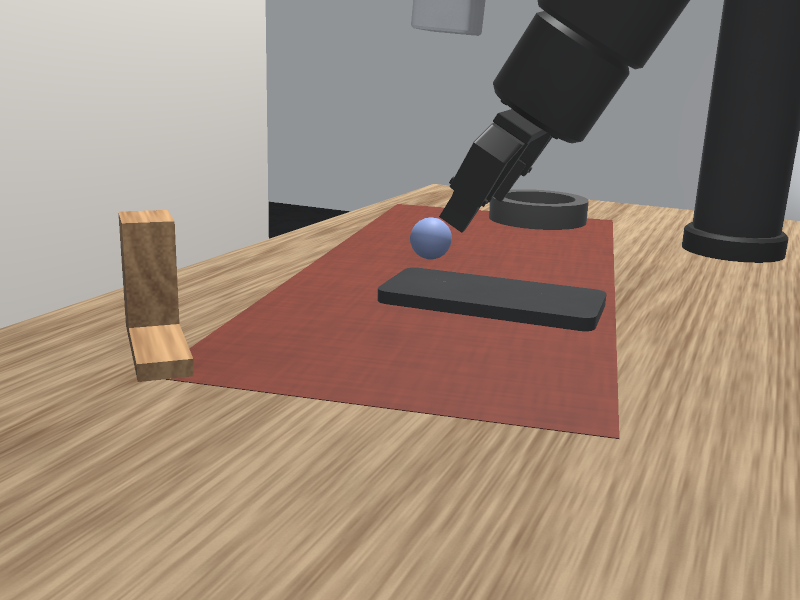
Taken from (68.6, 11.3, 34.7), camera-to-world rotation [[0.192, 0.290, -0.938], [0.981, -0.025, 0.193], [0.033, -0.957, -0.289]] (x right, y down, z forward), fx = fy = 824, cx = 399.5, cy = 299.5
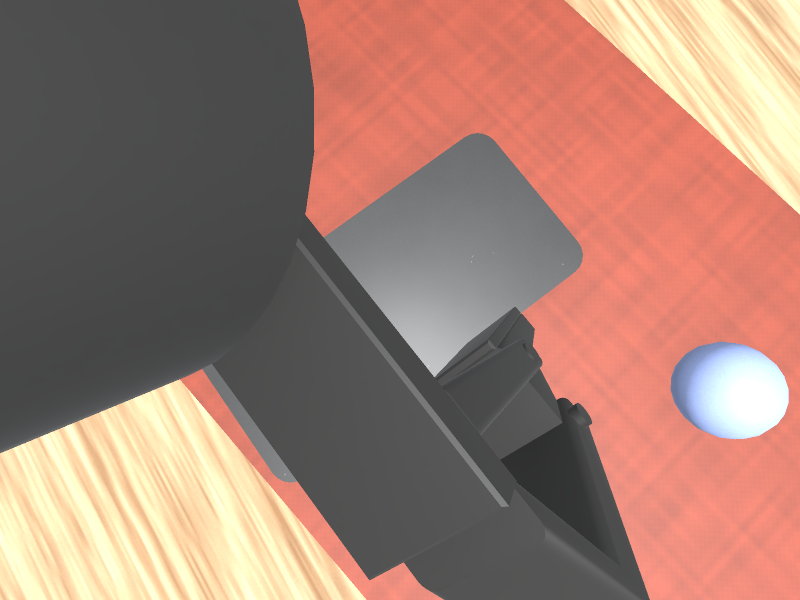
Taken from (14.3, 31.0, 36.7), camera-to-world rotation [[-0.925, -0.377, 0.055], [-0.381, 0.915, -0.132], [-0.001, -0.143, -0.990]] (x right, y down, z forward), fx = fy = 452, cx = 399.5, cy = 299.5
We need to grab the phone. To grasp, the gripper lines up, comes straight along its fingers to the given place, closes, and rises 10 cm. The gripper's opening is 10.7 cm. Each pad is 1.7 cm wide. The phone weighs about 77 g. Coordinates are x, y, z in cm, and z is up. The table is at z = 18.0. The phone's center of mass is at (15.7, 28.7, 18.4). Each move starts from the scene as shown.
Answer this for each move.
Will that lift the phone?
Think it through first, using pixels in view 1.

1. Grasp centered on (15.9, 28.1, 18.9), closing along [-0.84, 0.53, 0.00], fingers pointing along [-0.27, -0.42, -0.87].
Open fingertips: (461, 312) and (503, 273)
Their height above the table: 0.9 cm
Way in: clear.
The fingers overlap it by 0.5 cm from their tips.
Width at the pads: 7.1 cm
Once gripped, the pads press on it head-on.
Weight: about 77 g
Center of mass: (492, 296)
The pads can hold that.
Answer: Yes.

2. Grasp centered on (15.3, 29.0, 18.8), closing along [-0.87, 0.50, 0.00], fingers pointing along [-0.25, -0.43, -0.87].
Open fingertips: (476, 310) and (510, 272)
Their height above the table: 0.8 cm
Way in: clear.
The fingers overlap it by 0.6 cm from their tips.
Width at the pads: 7.1 cm
Once gripped, the pads press on it head-on.
Weight: about 77 g
Center of mass: (492, 296)
The pads can hold that.
Answer: Yes.

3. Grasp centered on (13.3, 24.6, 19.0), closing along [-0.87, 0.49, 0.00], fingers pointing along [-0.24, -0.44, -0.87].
Open fingertips: (404, 300) and (446, 264)
Their height above the table: 1.0 cm
Way in: clear.
The fingers overlap it by 0.4 cm from their tips.
Width at the pads: 7.1 cm
Once gripped, the pads press on it head-on.
Weight: about 77 g
Center of mass: (492, 296)
The pads can hold that.
Answer: Yes.

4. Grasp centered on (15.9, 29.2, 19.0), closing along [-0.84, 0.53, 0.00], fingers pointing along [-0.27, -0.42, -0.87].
Open fingertips: (478, 310) and (517, 272)
Their height above the table: 1.0 cm
Way in: clear.
The fingers overlap it by 0.4 cm from their tips.
Width at the pads: 7.1 cm
Once gripped, the pads press on it head-on.
Weight: about 77 g
Center of mass: (492, 296)
The pads can hold that.
Answer: Yes.
